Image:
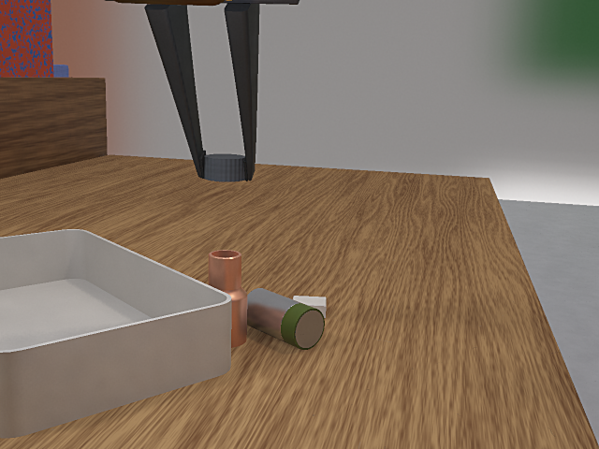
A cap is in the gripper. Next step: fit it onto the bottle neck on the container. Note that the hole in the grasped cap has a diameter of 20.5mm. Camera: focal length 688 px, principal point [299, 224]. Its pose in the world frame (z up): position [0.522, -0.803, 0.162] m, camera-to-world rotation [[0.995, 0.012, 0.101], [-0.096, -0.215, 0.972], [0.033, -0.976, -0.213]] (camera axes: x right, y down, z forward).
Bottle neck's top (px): [225, 253]
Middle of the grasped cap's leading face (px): [225, 178]
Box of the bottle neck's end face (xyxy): [208, 249, 241, 258]
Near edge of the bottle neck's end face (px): [225, 258]
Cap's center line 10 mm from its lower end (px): [225, 161]
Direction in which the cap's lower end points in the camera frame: [-0.03, 0.98, 0.22]
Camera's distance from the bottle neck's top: 41.7 cm
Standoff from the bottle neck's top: 45.8 mm
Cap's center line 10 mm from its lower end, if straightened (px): [225, 161]
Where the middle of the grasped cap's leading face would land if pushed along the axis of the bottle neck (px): [224, 253]
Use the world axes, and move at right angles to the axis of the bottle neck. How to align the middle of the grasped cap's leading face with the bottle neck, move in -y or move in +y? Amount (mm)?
Can't tell exactly from this view: somewhere between 5.0 mm -y and 6.0 mm +y. I'd look again from closer, or from another side.
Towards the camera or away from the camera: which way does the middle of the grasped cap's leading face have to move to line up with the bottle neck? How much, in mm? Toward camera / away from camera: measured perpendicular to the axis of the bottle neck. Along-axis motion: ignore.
Can't tell exactly from this view: somewhere between 9.0 mm towards and 2.0 mm away. I'd look again from closer, or from another side.
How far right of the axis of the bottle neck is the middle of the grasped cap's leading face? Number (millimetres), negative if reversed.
-0.2
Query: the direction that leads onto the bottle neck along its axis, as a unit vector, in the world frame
[0.00, 0.00, -1.00]
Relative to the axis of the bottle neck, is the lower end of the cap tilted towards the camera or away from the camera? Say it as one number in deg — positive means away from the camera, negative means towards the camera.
0
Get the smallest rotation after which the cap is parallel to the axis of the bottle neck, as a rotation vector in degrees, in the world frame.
[0, 0, 0]
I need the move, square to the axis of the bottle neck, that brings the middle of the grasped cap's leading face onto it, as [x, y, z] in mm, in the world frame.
[0.2, -0.1, 0.0]
